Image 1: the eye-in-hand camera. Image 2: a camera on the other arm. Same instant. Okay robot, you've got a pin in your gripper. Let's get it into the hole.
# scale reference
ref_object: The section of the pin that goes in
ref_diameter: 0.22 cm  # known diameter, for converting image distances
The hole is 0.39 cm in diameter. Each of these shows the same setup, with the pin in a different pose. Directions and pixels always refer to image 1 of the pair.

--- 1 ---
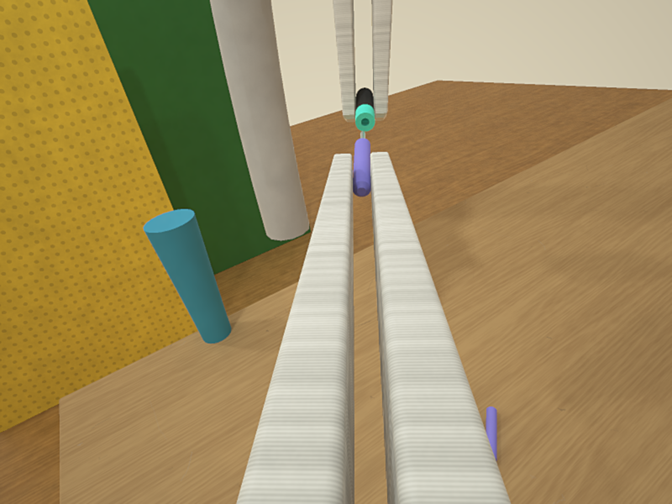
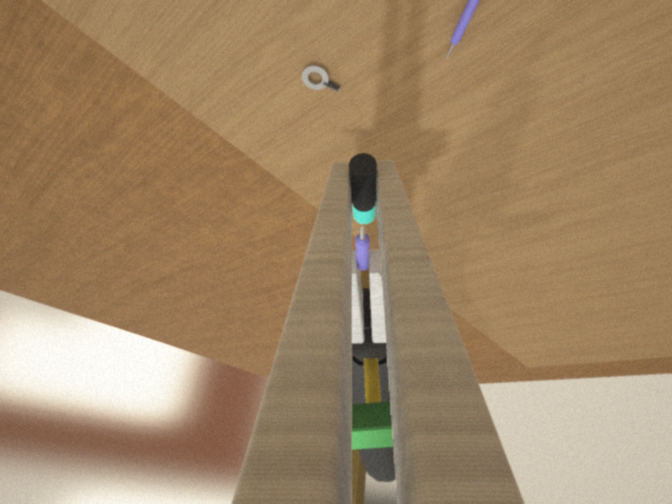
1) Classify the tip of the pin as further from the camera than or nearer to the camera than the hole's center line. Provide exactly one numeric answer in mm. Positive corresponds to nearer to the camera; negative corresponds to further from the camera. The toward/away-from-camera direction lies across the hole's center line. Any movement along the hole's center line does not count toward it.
0.3
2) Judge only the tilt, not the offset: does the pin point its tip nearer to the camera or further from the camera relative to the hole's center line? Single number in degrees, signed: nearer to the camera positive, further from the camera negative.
0.1

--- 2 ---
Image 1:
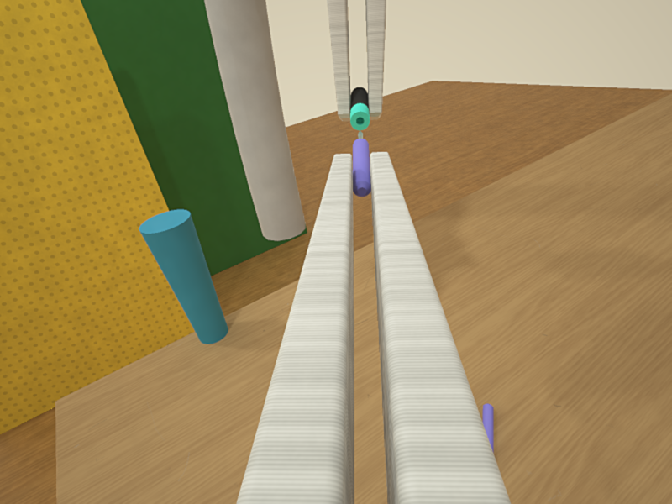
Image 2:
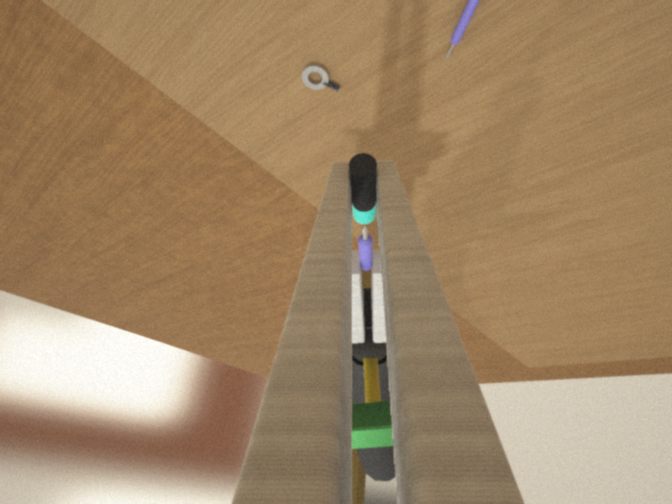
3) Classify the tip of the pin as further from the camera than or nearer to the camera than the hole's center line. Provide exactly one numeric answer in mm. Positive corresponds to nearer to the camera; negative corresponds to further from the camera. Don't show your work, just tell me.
0.0
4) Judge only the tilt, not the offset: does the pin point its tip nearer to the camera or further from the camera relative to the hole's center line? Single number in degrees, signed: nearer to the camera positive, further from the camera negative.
0.0

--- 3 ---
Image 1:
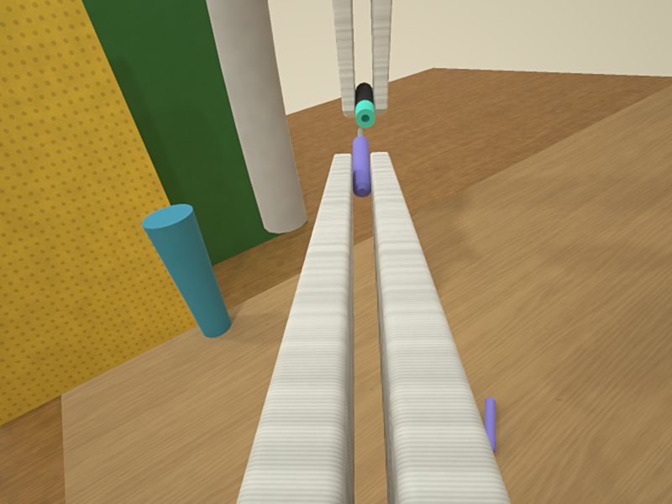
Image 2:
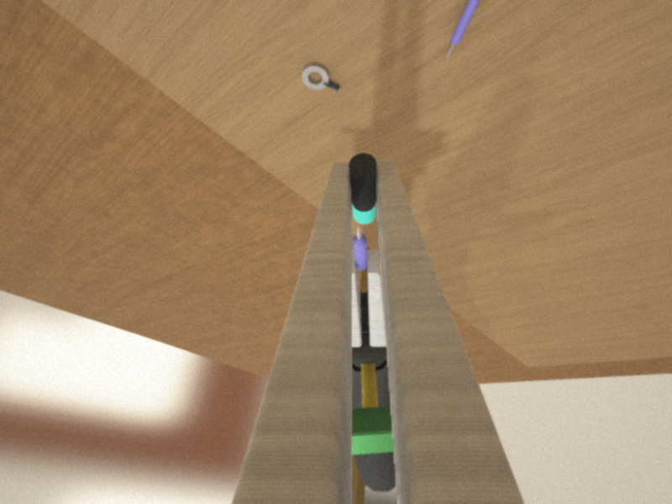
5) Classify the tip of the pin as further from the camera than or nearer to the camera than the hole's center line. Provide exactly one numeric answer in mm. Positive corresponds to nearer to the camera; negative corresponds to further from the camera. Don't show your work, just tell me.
0.5
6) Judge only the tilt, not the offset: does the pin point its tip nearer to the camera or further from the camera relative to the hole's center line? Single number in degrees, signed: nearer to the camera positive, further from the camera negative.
0.7
